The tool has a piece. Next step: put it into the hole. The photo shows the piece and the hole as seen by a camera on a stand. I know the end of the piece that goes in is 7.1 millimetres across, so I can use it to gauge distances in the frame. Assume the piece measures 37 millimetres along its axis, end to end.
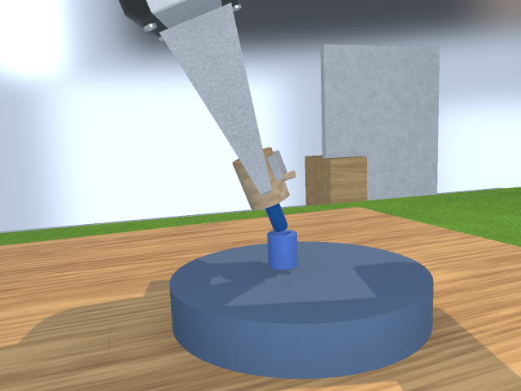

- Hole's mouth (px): (282, 232)
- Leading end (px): (281, 229)
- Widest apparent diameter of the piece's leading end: 12 px
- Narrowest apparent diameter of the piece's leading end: 4 px
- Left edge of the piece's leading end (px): (275, 231)
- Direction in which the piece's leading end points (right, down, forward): [0.37, 0.90, 0.22]
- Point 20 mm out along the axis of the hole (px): (280, 189)
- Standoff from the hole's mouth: 1.1 mm
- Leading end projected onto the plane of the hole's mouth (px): (281, 231)
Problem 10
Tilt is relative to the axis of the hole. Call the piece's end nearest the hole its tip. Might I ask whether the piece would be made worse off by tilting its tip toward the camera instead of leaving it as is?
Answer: No
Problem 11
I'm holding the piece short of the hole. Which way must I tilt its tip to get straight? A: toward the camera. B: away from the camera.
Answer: A
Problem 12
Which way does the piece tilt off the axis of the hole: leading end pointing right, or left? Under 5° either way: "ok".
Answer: Right
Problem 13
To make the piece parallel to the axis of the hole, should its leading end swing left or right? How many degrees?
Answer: Left, 19°
